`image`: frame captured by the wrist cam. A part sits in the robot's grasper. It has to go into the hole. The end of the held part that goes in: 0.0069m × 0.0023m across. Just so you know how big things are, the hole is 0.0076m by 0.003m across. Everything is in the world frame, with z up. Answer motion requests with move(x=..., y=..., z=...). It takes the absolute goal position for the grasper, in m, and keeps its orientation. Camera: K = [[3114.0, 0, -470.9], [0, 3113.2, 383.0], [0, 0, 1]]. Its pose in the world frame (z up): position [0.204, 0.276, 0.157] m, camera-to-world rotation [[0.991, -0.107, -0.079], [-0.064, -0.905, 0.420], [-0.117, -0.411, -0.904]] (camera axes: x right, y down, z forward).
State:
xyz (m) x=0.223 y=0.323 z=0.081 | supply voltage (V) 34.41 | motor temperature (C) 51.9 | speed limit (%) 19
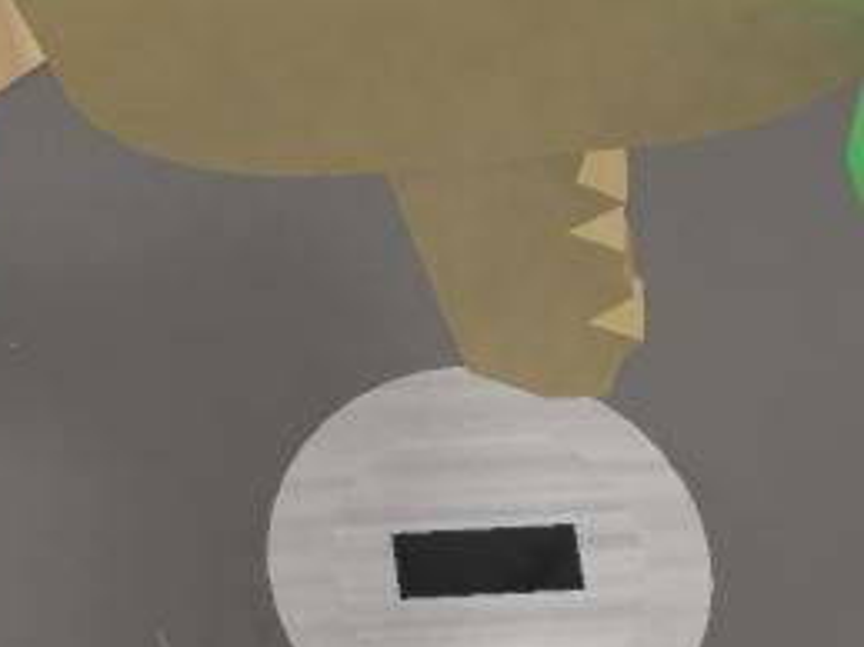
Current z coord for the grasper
0.081

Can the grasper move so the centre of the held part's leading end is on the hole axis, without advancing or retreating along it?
move(x=0.223, y=0.323, z=0.081)
